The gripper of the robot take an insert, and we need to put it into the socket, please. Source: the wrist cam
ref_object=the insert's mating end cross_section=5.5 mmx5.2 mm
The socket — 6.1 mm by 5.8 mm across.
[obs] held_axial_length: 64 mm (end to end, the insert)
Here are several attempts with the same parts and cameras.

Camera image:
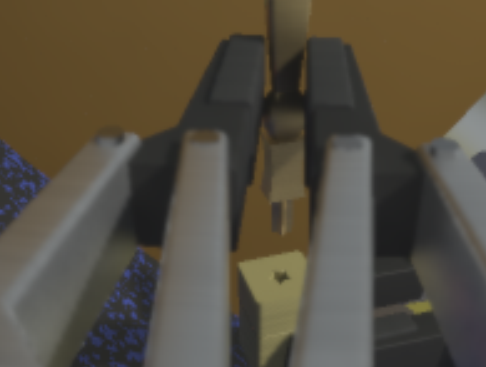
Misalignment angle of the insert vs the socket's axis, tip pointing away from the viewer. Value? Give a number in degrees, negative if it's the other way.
0

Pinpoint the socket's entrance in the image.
(280,276)

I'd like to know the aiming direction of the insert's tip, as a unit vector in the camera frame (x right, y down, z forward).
[-0.03, 0.94, 0.35]

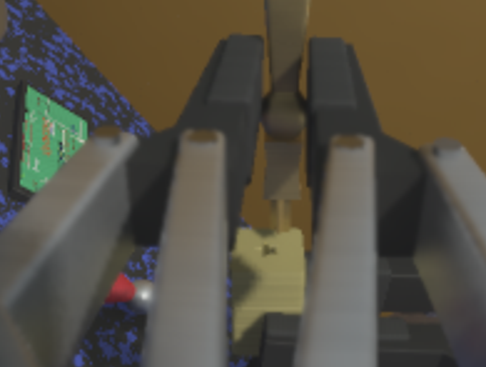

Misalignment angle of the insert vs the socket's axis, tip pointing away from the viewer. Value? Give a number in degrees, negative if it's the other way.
1

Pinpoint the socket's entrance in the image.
(267,249)

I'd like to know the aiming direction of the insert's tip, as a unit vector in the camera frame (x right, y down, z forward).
[-0.03, 0.93, 0.36]

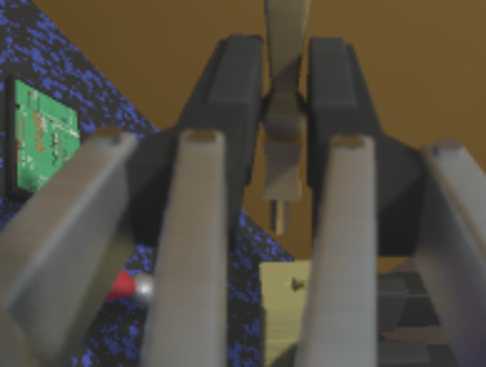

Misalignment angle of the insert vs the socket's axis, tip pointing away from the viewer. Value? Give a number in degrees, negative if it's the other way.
-4

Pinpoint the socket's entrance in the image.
(296,284)

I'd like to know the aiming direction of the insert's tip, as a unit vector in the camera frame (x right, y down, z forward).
[-0.03, 0.94, 0.35]

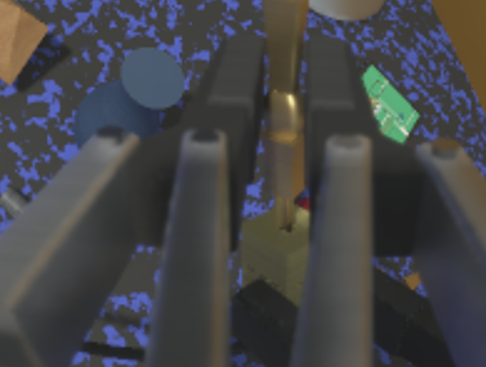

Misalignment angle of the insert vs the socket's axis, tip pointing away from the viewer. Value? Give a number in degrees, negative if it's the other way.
5

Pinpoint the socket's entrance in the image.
(287,226)

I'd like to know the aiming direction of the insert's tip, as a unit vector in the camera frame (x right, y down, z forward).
[-0.01, 0.90, 0.43]

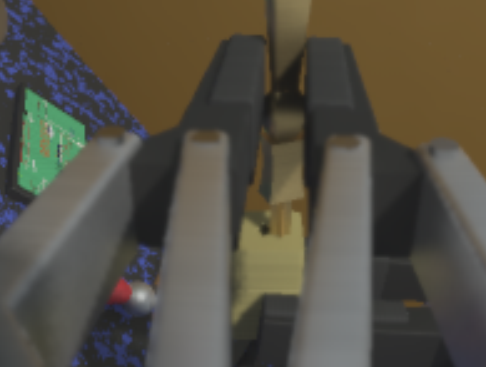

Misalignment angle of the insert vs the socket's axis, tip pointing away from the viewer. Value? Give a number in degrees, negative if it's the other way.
0

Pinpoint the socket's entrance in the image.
(266,230)

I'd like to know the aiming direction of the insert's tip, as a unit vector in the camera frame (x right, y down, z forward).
[-0.04, 0.95, 0.32]

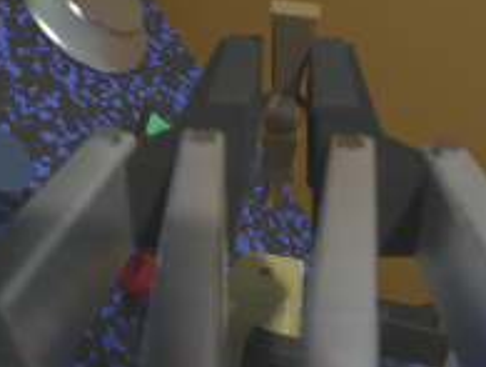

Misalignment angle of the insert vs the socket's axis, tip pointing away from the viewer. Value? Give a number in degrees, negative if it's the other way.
21

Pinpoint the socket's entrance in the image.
(266,271)

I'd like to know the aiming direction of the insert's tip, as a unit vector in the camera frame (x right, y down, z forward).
[-0.10, 0.79, 0.61]

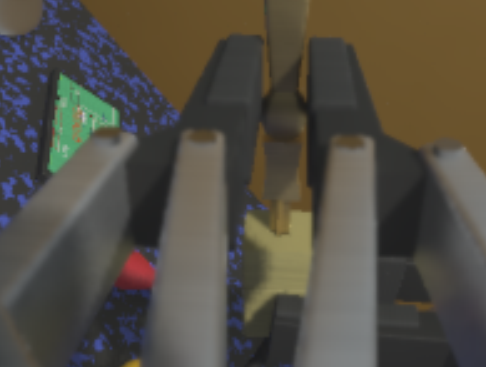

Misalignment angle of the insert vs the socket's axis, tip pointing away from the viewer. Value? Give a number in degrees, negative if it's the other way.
0

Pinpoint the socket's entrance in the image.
(280,230)

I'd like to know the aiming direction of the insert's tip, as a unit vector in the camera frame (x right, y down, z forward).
[-0.03, 0.94, 0.35]

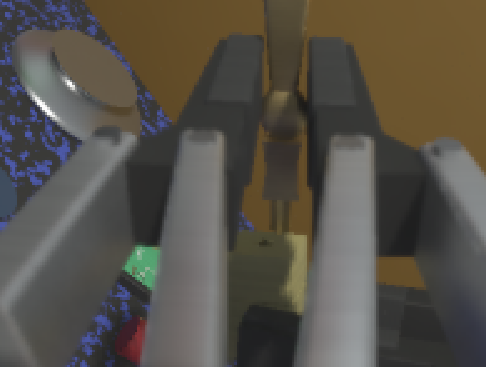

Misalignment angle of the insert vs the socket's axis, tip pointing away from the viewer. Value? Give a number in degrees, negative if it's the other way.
17

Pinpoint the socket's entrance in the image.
(263,243)

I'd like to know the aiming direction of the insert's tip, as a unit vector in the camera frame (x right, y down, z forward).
[-0.03, 0.94, 0.35]
